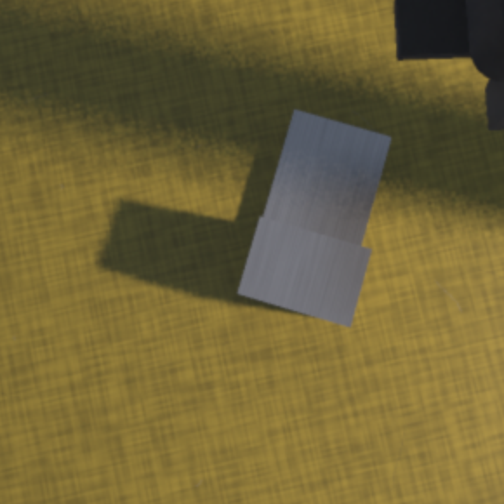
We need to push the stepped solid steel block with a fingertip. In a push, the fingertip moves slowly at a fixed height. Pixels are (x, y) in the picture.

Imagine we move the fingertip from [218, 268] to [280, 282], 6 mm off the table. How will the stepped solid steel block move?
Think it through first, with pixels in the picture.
In the picture, it goes mostly right.
The center of mass is at [308, 248].
The push's line passes below the center of mass.
Pushing right, below the center of mass, turns it counterclockwise.
Answer: It slides, and turns counterclockwise by about 25° (seen from above).
